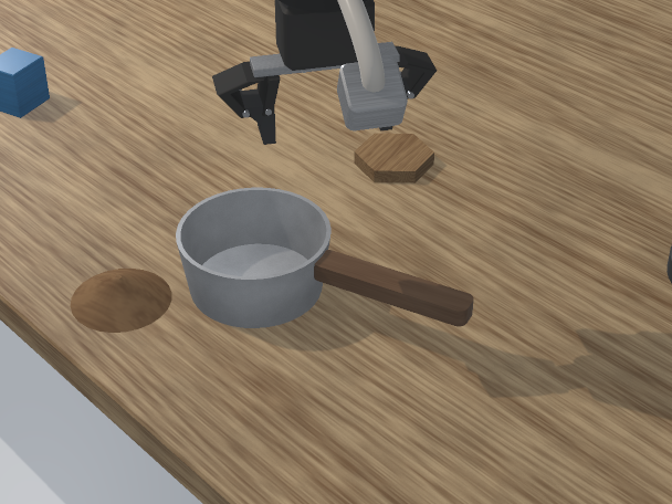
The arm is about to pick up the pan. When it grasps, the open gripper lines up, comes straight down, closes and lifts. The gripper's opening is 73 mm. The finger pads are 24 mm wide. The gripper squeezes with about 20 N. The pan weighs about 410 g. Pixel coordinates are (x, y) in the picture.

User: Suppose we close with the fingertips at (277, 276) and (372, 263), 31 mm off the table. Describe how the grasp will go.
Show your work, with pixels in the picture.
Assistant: Way in: clear.
The fingers overlap it by 22 mm from their tips.
Width at the pads: 38 mm
Once gripped, the pads press on it about 20° from head-on.
Weight: about 410 g
Center of mass: (265, 267), 49 mm horizontally from the middle of where it's gripped
That's more twist than the pads can resist.
Answer: It swings in the fingers, since they grip too far from its center of mass.
